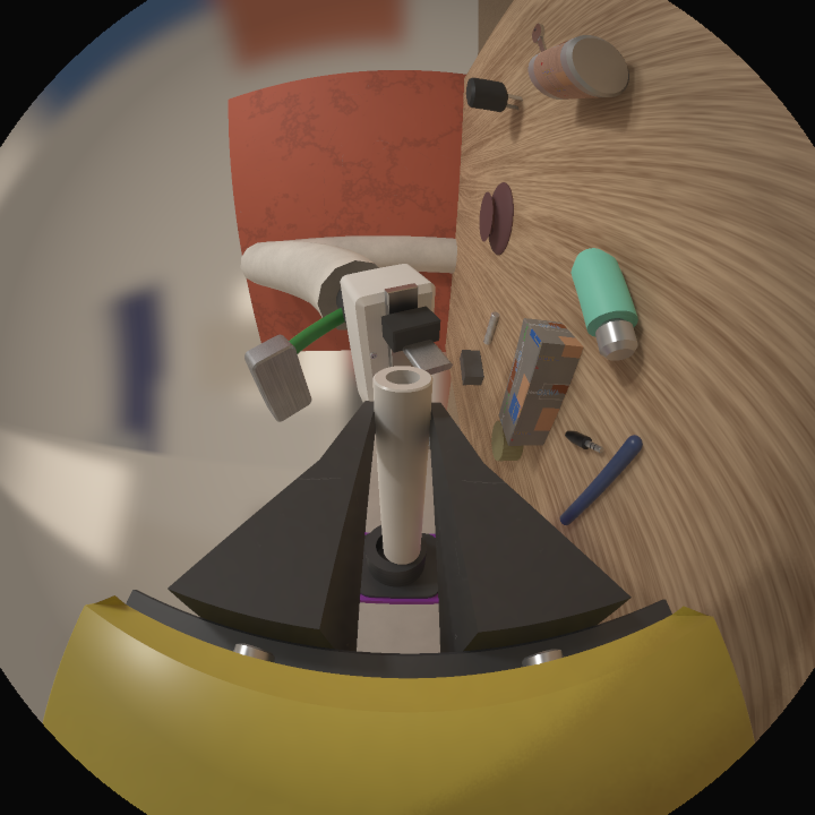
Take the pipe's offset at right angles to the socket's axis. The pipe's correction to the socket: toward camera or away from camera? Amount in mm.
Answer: Away from camera, 3.0 mm.
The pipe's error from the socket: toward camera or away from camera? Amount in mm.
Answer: Toward camera, 3.0 mm.
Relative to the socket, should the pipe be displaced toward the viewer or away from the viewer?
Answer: Away from the viewer
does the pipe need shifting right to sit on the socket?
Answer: no
